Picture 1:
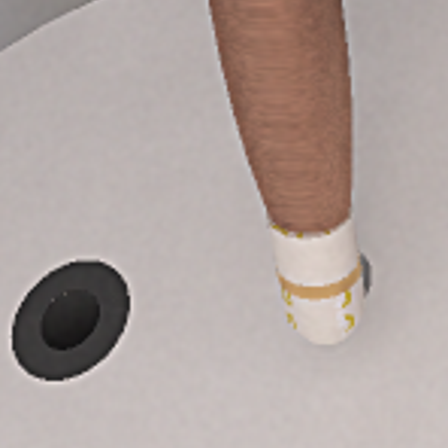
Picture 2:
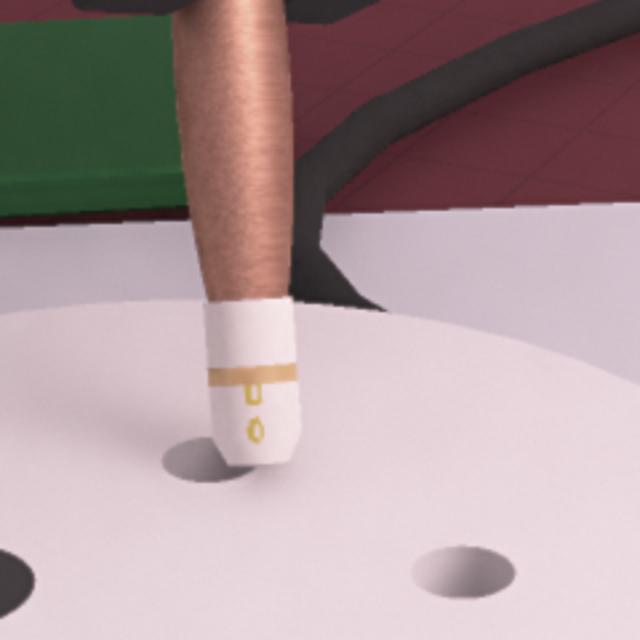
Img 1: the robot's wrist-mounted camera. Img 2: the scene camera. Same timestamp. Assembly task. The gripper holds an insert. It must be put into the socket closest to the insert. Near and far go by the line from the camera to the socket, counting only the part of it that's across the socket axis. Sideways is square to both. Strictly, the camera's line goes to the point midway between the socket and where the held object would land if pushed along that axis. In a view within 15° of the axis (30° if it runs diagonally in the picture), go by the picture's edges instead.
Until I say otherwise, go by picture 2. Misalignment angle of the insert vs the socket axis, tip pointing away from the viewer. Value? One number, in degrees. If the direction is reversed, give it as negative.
-25
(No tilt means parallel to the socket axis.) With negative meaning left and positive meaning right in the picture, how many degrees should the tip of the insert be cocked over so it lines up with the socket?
-2°
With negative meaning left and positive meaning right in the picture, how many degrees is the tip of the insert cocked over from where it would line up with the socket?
2°
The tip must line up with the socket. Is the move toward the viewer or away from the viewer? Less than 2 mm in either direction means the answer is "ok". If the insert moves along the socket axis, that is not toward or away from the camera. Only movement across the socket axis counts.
away
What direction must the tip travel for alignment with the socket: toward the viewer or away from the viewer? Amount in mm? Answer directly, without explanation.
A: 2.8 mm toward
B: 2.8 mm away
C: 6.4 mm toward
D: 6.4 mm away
B
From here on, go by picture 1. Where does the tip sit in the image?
(328,325)
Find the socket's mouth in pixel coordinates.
(331,284)
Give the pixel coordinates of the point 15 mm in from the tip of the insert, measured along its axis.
(304,179)
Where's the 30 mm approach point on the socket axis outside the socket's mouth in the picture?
(142,74)
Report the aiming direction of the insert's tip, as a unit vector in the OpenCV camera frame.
[0.00, 0.67, 0.74]
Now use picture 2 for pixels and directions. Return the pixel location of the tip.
(258,462)
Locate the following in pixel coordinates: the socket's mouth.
(210,459)
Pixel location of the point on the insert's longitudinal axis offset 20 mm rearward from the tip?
(240,192)
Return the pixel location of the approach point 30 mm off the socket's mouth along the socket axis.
(195,81)
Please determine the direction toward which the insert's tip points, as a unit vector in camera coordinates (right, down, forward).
[0.06, 1.00, 0.04]
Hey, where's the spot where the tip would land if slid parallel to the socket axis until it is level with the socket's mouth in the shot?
(258,475)
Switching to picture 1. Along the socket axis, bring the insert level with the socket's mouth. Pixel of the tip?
(333,331)
